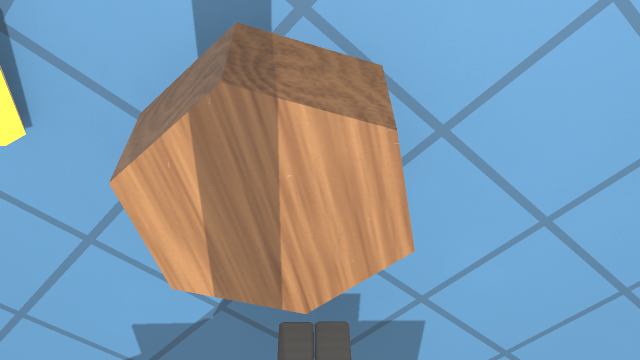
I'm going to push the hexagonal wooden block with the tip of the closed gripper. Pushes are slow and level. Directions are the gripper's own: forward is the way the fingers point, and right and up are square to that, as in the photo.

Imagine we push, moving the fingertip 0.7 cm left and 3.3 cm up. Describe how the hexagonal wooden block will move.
It slides along with almost no turn.

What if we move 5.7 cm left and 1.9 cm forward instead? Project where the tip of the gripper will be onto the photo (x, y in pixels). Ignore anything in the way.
[116, 295]

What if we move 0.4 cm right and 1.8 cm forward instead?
[328, 295]
